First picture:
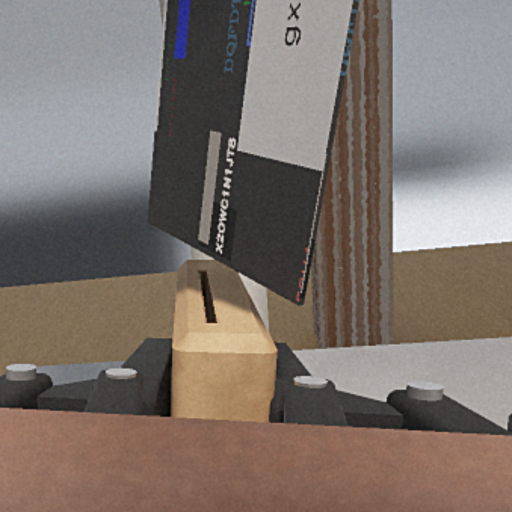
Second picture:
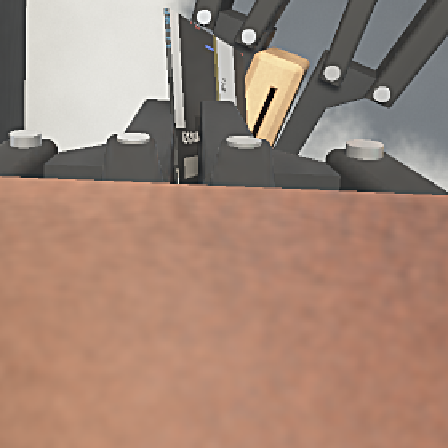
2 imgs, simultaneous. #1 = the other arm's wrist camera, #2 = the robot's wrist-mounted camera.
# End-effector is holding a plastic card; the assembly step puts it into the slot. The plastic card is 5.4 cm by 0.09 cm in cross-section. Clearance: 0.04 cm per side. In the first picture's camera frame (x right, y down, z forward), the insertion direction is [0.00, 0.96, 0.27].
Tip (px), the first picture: (209, 256)
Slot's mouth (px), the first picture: (206, 290)
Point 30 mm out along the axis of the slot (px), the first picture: (213, 129)
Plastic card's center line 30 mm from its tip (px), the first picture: (231, 72)
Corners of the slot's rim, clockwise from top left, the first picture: (199, 270), (206, 270), (217, 321), (206, 321)
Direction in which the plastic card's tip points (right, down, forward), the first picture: [-0.06, 0.92, 0.39]
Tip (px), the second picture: (247, 145)
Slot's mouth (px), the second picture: (237, 170)
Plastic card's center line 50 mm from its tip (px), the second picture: (214, 151)
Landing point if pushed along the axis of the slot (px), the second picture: (250, 141)
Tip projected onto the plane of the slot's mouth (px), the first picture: (208, 300)
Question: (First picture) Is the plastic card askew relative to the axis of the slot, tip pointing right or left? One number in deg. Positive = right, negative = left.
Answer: -4.4
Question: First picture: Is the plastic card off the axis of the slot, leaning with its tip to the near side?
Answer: No
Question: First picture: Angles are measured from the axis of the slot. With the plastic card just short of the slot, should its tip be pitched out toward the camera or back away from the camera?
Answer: Out toward the camera
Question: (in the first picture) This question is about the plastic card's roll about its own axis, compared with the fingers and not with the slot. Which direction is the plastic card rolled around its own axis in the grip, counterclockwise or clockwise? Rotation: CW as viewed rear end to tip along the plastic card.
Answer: Counterclockwise
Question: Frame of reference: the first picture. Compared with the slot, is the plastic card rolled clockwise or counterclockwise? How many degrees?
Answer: Counterclockwise, 26.9°
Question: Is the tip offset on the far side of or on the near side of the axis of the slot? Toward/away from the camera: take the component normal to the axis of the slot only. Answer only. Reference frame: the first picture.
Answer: Near side
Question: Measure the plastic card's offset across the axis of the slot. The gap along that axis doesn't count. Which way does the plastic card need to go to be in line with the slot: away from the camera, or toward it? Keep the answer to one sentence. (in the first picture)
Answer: It needs to go away from the camera.
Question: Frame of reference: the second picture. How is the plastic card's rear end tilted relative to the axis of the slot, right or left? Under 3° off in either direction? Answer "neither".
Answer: neither
